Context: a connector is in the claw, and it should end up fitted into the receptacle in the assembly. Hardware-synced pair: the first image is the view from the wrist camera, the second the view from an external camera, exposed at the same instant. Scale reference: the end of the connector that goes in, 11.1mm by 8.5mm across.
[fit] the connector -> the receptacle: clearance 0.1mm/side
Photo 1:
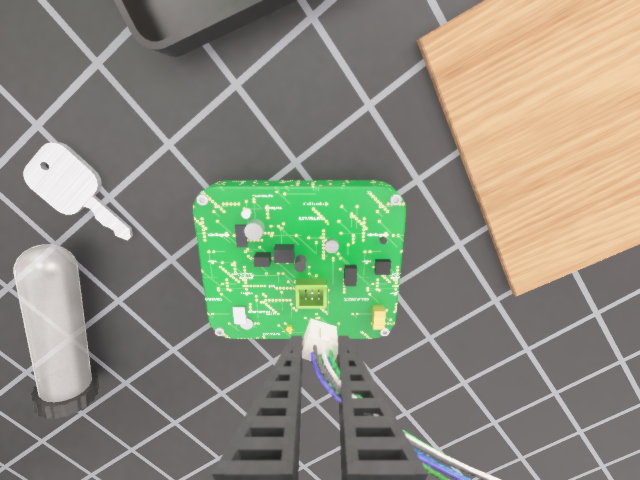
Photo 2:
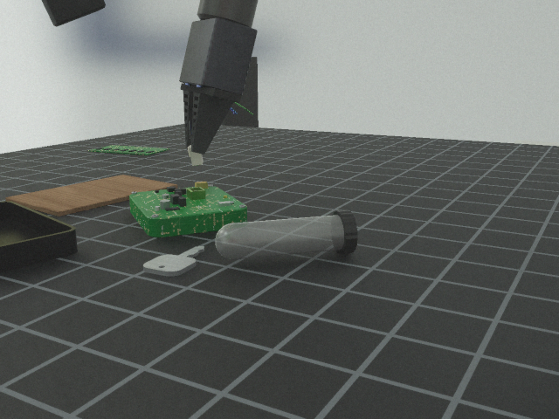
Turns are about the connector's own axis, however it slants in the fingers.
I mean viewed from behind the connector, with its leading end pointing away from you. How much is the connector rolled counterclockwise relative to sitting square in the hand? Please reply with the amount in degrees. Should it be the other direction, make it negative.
-19.2

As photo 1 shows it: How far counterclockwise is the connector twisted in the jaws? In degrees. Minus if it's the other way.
-19.2

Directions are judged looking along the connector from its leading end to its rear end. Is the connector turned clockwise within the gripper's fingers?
no
